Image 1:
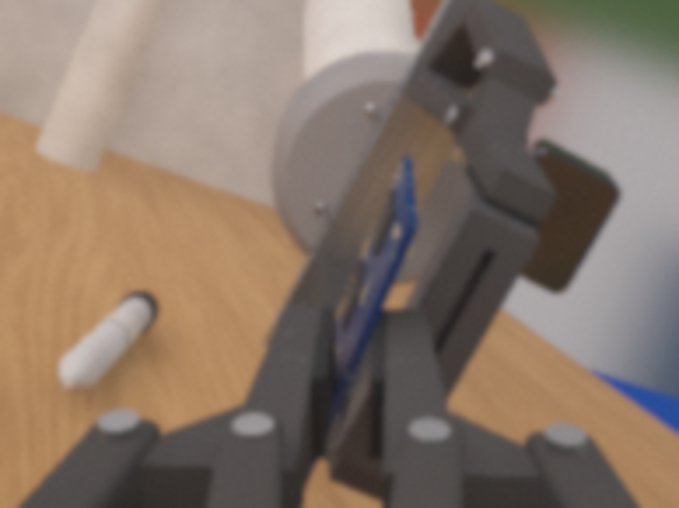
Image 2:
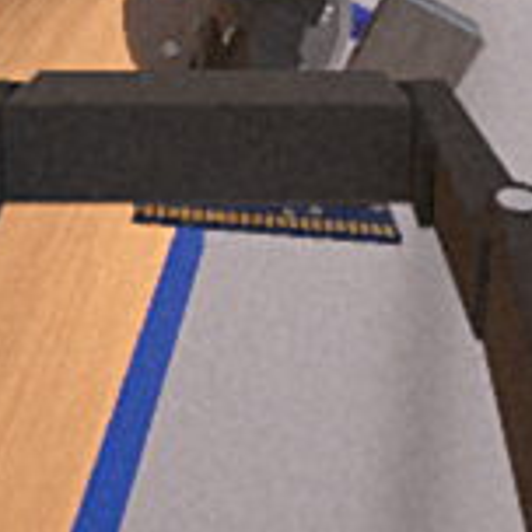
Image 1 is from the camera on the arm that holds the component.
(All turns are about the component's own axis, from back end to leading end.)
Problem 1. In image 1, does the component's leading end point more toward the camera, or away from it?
away
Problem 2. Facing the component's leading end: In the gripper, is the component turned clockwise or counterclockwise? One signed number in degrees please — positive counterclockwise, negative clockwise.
21
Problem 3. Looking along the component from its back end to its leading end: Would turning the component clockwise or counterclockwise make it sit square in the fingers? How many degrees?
counterclockwise, 21°
